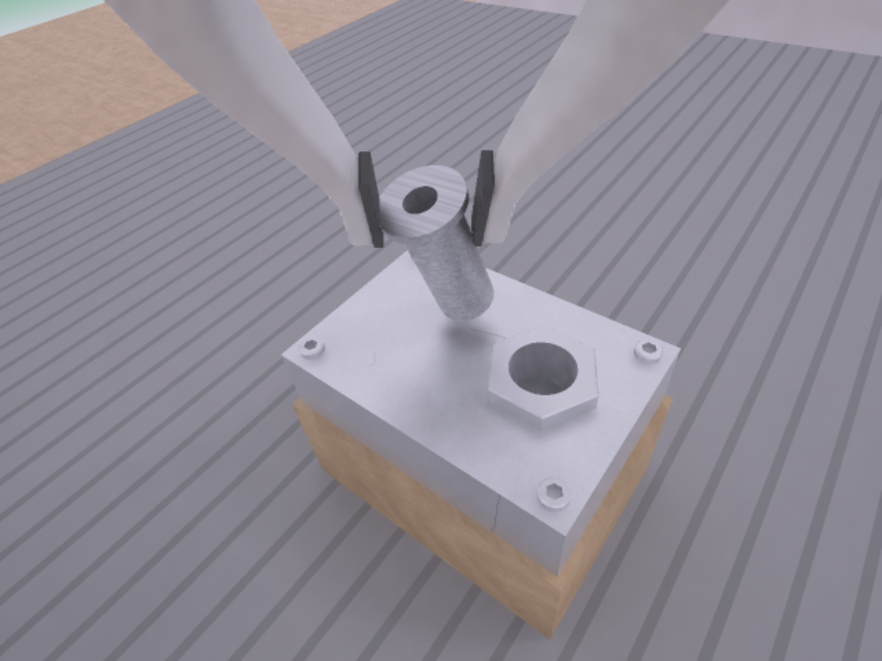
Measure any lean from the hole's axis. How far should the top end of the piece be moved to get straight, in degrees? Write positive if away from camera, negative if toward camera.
+12°
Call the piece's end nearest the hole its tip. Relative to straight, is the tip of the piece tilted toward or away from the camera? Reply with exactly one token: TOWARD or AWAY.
AWAY
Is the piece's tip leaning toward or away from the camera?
It's leaning away from the camera.
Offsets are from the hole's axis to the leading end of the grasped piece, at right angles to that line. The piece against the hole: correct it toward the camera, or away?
toward the camera
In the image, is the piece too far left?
Yes
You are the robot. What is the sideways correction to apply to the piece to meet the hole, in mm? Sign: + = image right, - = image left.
+17.5 mm
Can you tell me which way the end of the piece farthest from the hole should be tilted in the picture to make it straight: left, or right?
Right
